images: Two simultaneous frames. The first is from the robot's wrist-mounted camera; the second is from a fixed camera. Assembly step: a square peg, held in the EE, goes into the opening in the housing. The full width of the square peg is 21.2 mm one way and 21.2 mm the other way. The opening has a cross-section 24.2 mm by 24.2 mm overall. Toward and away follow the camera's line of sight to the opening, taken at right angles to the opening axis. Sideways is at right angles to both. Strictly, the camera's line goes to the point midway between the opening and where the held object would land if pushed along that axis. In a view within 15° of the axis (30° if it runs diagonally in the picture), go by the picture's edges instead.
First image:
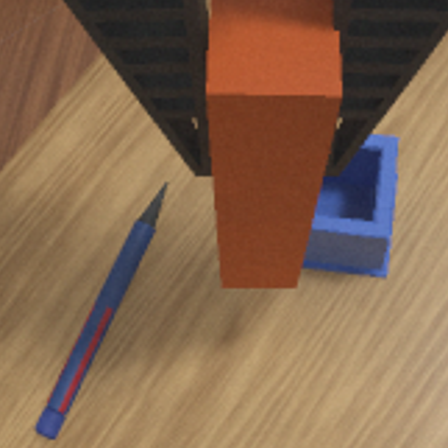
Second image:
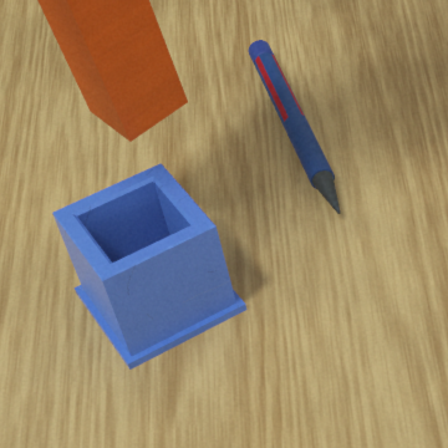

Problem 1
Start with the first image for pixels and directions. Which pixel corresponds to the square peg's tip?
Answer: (259, 252)
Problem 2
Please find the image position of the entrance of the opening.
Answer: (339, 179)
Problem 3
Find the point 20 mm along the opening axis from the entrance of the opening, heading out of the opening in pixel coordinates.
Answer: (340, 151)
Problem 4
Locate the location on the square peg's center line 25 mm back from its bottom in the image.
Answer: (261, 221)
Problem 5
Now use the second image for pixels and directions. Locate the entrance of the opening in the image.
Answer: (132, 218)
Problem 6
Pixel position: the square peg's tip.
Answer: (139, 106)
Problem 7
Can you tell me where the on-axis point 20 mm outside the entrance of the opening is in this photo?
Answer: (114, 163)
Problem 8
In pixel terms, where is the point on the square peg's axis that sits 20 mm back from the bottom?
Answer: (115, 52)
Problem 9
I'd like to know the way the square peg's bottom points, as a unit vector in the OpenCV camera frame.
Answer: [0.13, 0.59, 0.79]
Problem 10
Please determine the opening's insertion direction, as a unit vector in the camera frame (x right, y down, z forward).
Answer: [0.06, 0.65, 0.76]
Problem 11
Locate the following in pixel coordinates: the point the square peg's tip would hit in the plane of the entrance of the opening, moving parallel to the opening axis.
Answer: (148, 137)
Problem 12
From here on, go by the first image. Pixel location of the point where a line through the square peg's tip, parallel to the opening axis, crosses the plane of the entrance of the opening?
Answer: (262, 264)
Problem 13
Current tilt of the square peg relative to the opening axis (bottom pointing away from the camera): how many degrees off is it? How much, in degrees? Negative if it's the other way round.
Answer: 0
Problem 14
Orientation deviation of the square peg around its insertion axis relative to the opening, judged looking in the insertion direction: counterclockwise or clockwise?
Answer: counterclockwise
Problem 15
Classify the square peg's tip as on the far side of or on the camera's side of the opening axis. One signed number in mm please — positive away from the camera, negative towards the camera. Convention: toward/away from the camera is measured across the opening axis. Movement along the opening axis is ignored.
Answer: -25.5
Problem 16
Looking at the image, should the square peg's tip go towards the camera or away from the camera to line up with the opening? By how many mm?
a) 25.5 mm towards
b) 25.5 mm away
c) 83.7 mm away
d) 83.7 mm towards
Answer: b
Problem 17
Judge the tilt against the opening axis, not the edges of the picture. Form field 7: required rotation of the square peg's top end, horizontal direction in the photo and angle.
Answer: Left, 6°
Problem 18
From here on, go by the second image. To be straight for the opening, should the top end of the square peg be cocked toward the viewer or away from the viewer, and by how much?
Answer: Away from the viewer, 2°
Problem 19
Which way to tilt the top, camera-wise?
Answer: Away from the camera.
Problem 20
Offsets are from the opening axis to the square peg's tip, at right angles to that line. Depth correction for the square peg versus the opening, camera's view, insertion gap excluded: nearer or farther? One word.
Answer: nearer
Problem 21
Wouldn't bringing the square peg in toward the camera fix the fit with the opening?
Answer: Yes
